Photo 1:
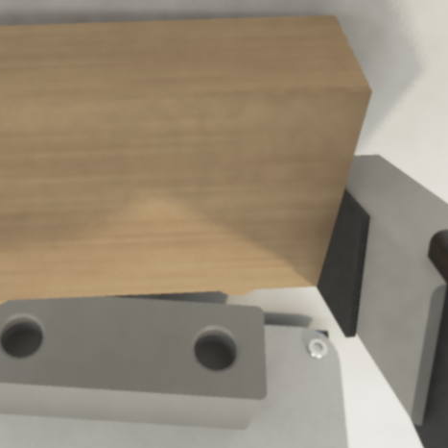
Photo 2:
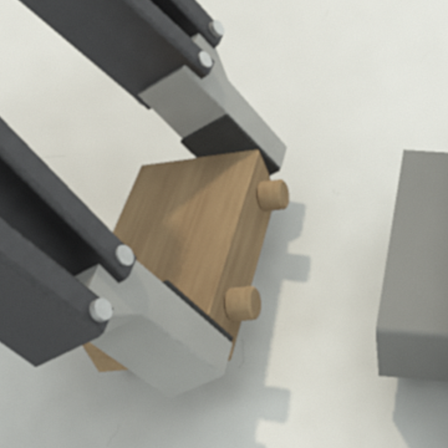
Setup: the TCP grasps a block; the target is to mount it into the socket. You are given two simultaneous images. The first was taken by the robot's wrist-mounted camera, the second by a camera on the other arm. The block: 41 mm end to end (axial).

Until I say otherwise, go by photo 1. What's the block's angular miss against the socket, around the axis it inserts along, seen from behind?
6 degrees counterclockwise
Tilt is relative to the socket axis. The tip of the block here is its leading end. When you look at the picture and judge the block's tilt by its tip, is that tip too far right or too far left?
The tip is too far right.
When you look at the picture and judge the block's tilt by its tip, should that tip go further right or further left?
The tip should go further left.
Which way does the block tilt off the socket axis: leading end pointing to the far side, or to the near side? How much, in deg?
near side, 13°
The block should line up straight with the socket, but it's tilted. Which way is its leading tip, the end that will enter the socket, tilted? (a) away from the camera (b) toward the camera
b
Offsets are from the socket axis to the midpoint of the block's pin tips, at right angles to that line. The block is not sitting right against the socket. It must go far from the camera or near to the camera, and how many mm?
Far from the camera, by 2.2 mm.
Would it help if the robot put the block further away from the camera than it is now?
Yes
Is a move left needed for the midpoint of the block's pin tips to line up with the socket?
no
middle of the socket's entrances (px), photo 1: [118, 342]
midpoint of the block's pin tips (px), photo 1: [113, 283]
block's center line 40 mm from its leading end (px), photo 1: [105, 67]
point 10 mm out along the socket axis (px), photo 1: [118, 321]
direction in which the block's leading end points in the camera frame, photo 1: [0.01, 0.69, 0.72]
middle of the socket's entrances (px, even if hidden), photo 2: [391, 257]
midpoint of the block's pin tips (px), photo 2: [271, 245]
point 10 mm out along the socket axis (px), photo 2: [352, 254]
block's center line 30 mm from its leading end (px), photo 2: [161, 257]
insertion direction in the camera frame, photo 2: [0.99, 0.06, -0.09]
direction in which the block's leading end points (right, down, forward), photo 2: [0.97, -0.13, -0.21]
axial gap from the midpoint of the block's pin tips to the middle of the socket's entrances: 30.3 mm
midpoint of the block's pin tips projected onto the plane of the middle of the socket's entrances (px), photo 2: [391, 253]
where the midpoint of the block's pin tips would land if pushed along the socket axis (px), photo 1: [113, 352]
